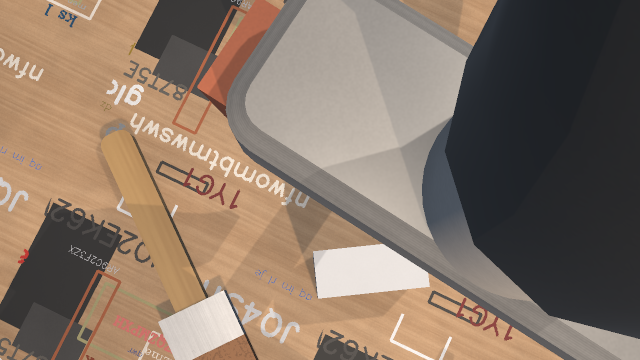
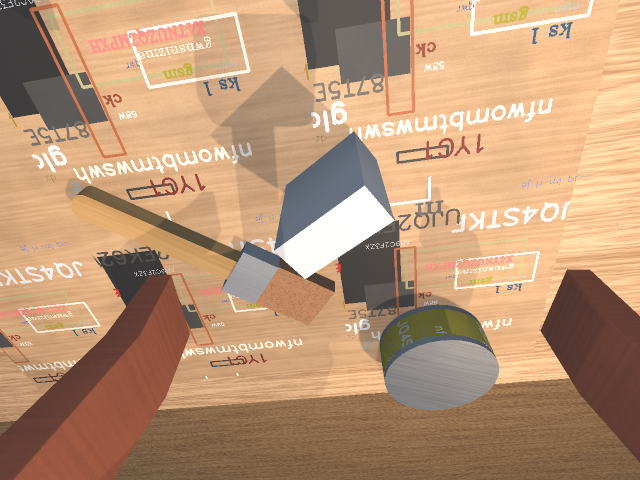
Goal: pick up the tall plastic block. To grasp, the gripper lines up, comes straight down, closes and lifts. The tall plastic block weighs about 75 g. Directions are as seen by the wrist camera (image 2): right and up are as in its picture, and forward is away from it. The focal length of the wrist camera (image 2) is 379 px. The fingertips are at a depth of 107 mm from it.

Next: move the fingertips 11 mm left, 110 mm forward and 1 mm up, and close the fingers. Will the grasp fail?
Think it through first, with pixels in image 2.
Open fingertips: (231, 272) and (414, 269)
Their height above the table: 45 mm
Way in: clear.
Between the pads: nothing. They close 4 mm to the side of it.
Answer: Yes.

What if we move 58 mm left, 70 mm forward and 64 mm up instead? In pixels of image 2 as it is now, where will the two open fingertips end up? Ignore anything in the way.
(113, 143) and (336, 139)

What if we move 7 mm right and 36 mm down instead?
(204, 431) and (575, 429)

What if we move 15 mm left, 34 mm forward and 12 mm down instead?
(173, 322) and (454, 319)

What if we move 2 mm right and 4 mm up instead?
(186, 293) and (558, 289)

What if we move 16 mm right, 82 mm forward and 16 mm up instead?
(272, 246) and (484, 243)

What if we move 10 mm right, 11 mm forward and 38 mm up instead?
(224, 180) and (561, 173)
